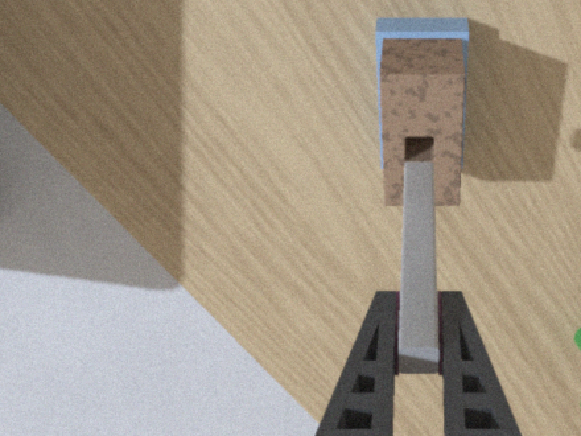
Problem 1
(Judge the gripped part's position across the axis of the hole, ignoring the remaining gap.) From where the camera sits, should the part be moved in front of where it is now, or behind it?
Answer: behind
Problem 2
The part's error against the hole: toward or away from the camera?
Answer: Toward
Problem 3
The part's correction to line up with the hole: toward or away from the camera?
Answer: Away
